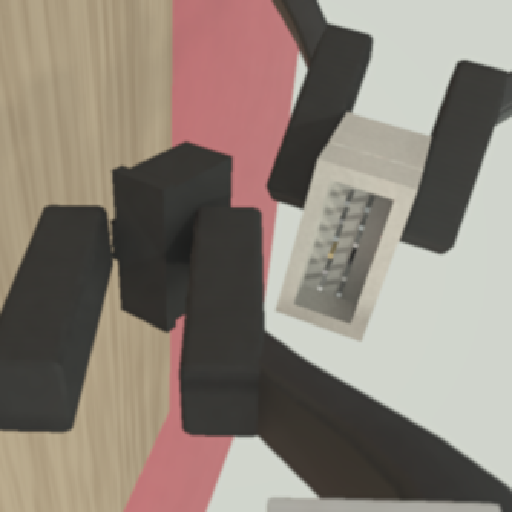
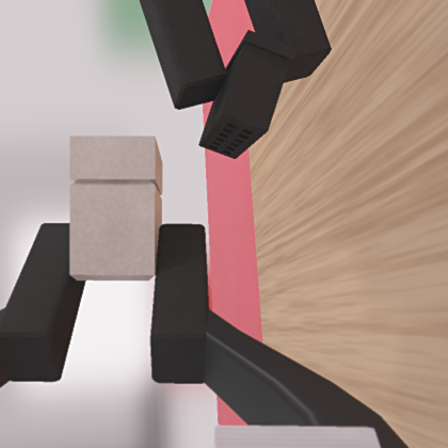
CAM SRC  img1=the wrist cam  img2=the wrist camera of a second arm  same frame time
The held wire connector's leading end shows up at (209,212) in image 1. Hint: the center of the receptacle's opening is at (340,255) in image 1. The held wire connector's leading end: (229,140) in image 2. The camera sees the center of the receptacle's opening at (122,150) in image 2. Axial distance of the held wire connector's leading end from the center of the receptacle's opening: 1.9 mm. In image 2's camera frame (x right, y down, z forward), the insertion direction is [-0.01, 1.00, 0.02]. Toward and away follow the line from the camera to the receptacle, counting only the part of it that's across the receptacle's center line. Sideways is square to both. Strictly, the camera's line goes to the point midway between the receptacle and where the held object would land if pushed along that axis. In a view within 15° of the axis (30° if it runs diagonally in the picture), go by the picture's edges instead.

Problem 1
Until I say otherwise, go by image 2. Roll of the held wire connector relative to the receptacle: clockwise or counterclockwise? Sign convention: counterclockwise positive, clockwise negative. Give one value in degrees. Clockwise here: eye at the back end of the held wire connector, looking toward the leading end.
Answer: 9
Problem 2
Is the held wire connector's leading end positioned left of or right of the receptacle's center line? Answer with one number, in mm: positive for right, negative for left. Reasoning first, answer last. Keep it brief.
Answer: Leading end at (229,140), receptacle at (122,150)
Gap along the axis ≈ 1.9 mm
Pushed straight in, it lands at (229,150)
Its miss has a component of 106.5 px right
Scale that way ≈ 5.27 px/mm
Offset = 106.5 / 5.27 = 20.2 mm
=> 20.2
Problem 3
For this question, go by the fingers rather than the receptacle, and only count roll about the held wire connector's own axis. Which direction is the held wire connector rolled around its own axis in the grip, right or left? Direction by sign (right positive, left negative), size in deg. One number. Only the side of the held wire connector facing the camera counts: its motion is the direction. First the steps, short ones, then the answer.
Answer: Across its leading end, its midline runs from (208,132) to (250,147)
Square in the fingers, that would run from (208,132) to (249,148)
So it's rolled about 2° left
=> -2
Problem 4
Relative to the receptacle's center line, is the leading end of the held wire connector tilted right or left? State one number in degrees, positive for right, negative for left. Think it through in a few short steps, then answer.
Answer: Leading end at (229,140)
10 mm back along its center line: (245,91)
If it were straight, that would be at (229,86)
The difference has a component of 16.2 px right
At about 5.29 px/mm, that's 16.2 / 5.29 = 3.1 mm
Its back end leans asin(3.1 / 10) = 18° that way, so its leading end points left
=> -18
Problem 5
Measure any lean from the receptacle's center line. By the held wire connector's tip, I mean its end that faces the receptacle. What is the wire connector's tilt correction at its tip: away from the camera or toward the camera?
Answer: The tip needs 6° away from the camera.
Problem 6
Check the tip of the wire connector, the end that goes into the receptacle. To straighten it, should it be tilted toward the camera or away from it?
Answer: Away from it
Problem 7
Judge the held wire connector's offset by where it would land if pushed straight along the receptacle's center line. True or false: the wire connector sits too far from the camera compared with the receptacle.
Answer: False
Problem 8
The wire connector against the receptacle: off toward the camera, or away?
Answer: toward the camera
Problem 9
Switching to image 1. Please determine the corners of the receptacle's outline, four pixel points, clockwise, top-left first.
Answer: (330,179), (394,200), (350,324), (293,304)
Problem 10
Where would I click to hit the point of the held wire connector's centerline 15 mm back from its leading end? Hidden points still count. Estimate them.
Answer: (141,254)
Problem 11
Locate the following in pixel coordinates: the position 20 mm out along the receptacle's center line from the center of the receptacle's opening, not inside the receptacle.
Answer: (310,327)
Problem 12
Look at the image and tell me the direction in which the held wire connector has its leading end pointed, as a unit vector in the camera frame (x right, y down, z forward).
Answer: [0.62, -0.41, 0.67]
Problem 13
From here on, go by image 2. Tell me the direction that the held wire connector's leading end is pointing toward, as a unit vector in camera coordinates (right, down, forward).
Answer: [-0.31, 0.95, -0.07]
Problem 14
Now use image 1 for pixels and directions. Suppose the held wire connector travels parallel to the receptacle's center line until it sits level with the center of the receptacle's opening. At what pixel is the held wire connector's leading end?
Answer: (213,207)
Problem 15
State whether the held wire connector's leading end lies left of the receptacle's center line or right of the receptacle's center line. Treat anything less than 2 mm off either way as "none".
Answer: left
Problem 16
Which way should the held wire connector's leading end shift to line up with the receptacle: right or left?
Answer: right
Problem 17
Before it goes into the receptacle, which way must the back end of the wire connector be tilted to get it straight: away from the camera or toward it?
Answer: The back end must be tilted 11° toward the camera.
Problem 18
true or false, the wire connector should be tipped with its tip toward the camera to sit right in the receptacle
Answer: false
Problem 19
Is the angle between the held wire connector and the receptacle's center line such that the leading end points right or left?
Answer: right
